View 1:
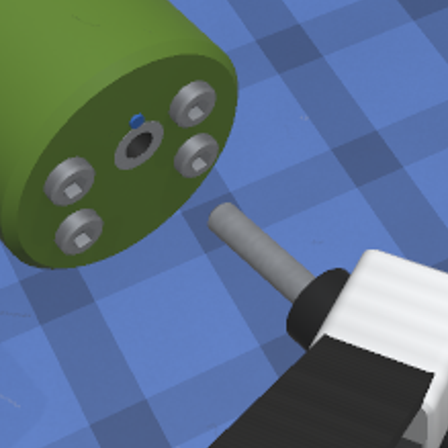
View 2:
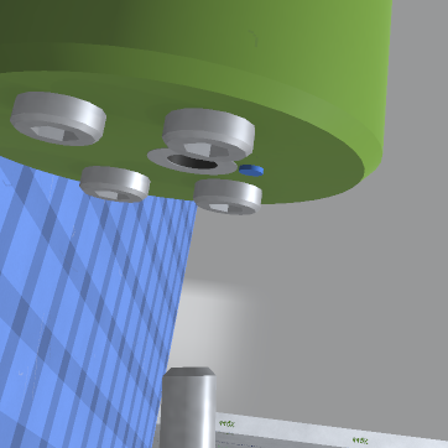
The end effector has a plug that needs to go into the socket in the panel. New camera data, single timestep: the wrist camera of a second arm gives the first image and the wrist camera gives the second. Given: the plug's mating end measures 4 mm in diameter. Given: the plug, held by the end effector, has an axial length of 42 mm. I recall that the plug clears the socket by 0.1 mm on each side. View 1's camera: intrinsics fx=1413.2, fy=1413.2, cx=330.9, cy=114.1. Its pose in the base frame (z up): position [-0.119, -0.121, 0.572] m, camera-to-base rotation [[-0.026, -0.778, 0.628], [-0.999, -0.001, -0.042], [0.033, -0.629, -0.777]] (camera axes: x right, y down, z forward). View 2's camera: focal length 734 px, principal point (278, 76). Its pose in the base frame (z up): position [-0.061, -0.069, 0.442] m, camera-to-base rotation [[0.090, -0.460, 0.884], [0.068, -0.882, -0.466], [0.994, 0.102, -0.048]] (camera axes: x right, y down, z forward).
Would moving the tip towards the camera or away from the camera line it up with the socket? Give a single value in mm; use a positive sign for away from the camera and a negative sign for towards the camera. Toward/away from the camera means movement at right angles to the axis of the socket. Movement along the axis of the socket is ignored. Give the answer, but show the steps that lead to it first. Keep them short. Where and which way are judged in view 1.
View 1: tip at (218, 213), socket at (139, 145)
View 2: tip at (189, 367), socket at (192, 161)
Let g be the gap along the axis, d the offset away from view 1's camera, and s the offset to the right in view 1
s ≈ 0.9 mm
In view 1 it looks 12.2 mm out along the axis: 0.85 g + 0.53 d = 12.2
In view 2 it looks 2.3 mm across the axis (right is positive): -0.85 d + 0.52 s = 2.3
Solving: g = 15.7 mm, d = -2.2 mm
=> 2.2

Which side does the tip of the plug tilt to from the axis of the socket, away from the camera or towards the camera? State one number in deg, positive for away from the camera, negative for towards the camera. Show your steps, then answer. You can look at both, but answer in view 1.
Tip at (218, 213)
10 mm back along its center line: (272, 262)
If it were straight, that would be at (272, 268)
The difference has a component of 4.1 px towards the camera
At about 3.64 px/mm, that's 4.1 / 3.64 = 1.1 mm
Its rear end leans asin(1.1 / 10) = 6° that way, so its tip points away from the camera
=> 6

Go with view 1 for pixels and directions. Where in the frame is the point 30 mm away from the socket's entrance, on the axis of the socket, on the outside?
(296, 304)

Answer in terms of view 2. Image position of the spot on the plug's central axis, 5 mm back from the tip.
(187, 441)

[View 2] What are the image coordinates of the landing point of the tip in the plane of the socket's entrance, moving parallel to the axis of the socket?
(219, 164)

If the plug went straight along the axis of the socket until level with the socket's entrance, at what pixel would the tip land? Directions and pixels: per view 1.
(137, 133)

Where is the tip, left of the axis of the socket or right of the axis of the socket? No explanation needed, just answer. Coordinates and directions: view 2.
right

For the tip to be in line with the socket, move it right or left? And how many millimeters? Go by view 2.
2.3 mm left
